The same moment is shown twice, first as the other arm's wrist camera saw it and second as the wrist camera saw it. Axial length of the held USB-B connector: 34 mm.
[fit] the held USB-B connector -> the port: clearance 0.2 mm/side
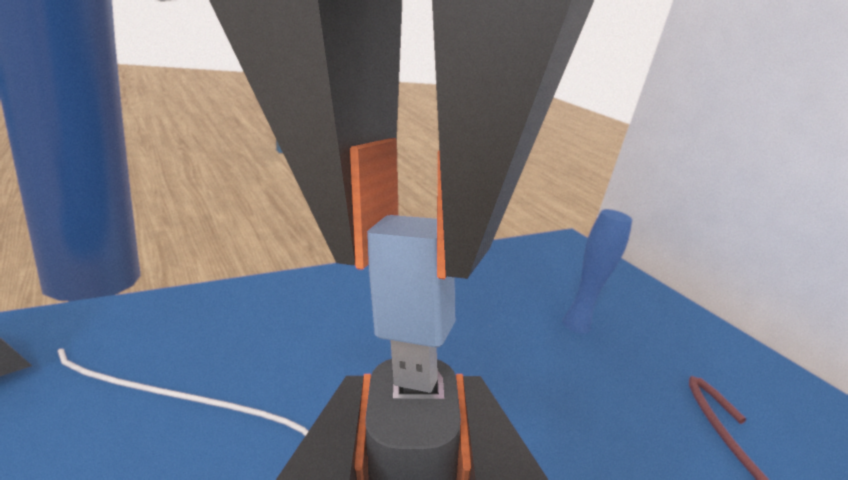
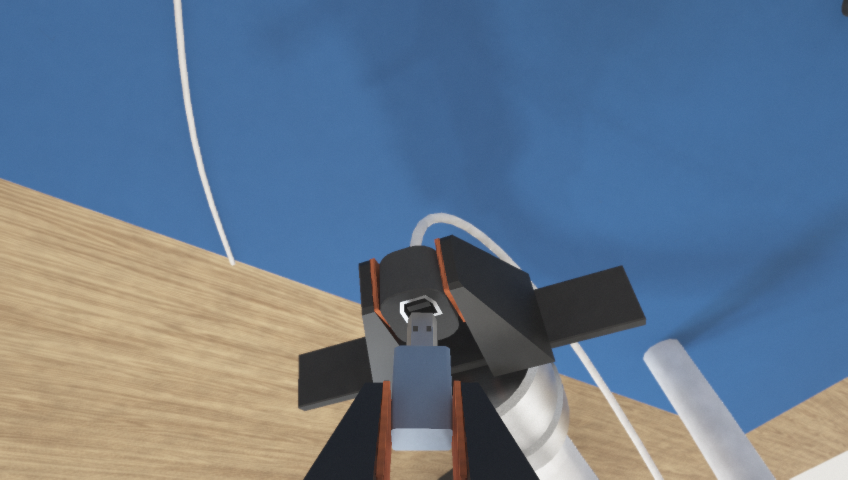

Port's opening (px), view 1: (418, 381)
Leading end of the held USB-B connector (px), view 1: (418, 379)
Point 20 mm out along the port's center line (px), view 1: (419, 303)
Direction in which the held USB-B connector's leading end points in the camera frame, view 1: [0.04, 0.93, 0.37]
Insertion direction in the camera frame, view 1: [-0.02, 0.89, 0.45]
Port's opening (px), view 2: (419, 308)
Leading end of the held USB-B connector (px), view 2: (422, 320)
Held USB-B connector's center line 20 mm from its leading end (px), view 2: (421, 384)
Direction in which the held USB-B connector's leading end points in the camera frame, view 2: [0.00, -0.66, 0.75]
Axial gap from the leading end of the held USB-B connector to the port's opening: 3 mm
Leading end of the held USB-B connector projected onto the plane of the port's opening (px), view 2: (421, 313)
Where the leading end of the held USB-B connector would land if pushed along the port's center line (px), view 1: (418, 388)
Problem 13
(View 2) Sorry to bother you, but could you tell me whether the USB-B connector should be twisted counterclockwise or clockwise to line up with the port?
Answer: Counterclockwise
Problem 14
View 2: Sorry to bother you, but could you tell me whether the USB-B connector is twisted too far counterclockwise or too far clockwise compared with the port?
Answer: Clockwise
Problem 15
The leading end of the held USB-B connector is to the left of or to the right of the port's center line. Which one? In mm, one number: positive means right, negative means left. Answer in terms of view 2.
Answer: 1
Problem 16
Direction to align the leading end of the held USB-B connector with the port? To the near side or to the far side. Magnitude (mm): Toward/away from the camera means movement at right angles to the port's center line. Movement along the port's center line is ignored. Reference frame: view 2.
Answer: 2 mm to the near side
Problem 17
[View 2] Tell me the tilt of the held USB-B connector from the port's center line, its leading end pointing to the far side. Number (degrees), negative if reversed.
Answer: 3.8
